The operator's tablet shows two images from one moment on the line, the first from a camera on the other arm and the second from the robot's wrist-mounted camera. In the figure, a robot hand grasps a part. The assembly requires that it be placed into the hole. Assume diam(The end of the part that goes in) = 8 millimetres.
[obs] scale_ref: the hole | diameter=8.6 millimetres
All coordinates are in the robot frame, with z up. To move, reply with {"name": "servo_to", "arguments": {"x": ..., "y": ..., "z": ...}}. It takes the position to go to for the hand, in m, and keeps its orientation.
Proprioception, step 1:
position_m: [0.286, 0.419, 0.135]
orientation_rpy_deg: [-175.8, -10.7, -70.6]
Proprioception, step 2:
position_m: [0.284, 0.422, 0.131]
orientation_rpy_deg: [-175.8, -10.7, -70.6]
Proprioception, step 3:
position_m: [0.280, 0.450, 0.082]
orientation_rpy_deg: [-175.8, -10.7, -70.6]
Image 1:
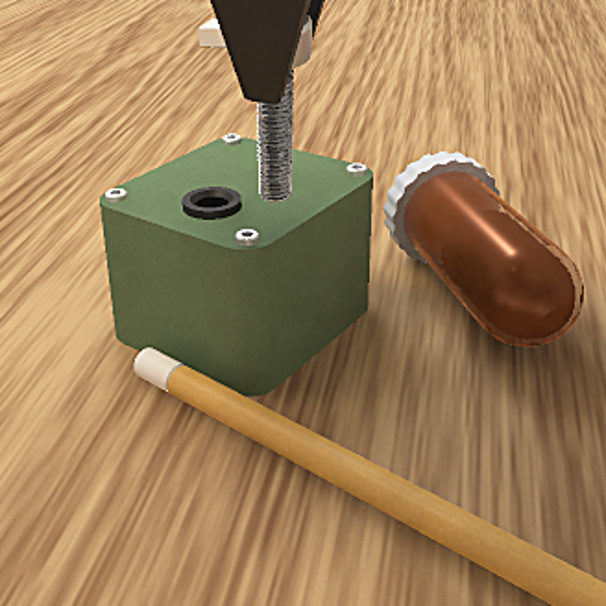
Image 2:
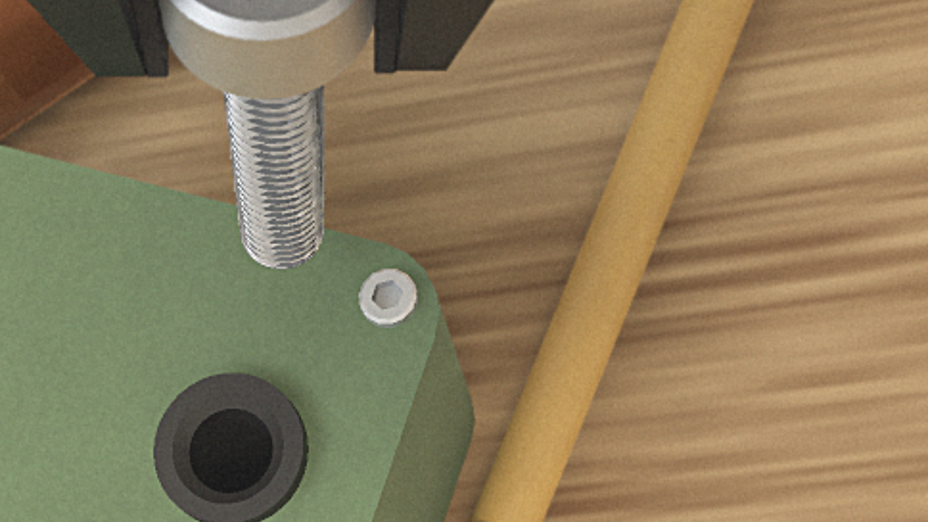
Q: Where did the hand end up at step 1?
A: [0.286, 0.419, 0.135]
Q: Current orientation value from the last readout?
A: [-175.8, -10.7, -70.6]
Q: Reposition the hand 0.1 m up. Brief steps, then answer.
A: Now at [0.280, 0.450, 0.082]
Move by [0.000, 0.000, 0.100]
x: 0.280 + 0.000 = 0.280
y: 0.450 + 0.000 = 0.450
z: 0.082 + 0.100 = 0.182
Answer: {"name": "servo_to", "arguments": {"x": 0.280, "y": 0.450, "z": 0.182}}
